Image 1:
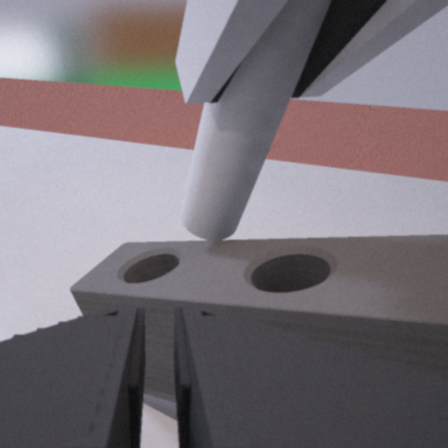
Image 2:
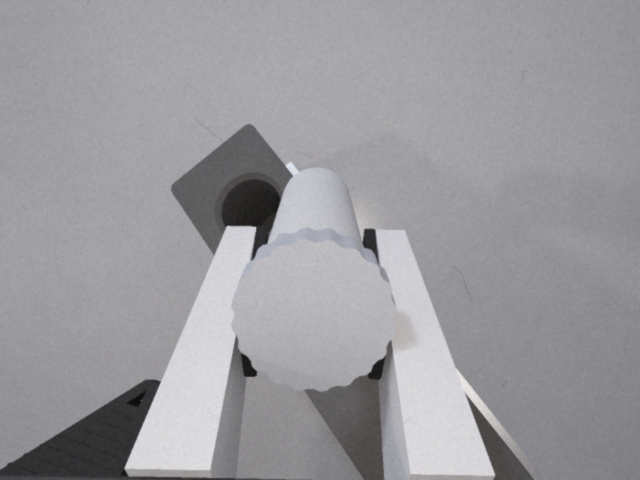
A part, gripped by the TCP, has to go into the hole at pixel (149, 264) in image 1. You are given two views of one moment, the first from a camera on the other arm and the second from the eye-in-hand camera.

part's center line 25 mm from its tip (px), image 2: (316, 221)
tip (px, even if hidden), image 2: (316, 200)
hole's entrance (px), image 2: (249, 207)
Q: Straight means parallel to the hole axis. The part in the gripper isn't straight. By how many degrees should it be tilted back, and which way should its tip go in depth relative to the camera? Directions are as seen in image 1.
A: 28.2°, tip toward the camera
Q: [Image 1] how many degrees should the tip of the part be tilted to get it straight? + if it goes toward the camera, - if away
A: +28.2°
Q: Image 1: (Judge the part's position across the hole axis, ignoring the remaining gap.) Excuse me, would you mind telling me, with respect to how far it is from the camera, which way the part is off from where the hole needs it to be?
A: Too far from the camera
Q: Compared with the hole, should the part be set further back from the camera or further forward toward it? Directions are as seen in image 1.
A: Further forward
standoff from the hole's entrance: 7 mm
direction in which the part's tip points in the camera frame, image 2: [0.00, -0.29, 0.96]
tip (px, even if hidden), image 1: (208, 220)
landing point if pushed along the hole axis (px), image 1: (212, 238)
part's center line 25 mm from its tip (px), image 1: (227, 159)
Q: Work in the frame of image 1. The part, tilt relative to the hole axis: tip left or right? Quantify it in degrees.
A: 20.5 degrees left
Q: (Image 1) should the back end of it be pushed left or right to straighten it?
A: left
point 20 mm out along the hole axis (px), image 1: (130, 212)
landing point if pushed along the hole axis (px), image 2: (322, 207)
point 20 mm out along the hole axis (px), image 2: (224, 186)
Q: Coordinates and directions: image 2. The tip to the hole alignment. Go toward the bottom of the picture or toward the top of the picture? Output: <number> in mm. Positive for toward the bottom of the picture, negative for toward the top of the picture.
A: -2
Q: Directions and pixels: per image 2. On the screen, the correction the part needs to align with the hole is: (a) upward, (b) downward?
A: (a) upward
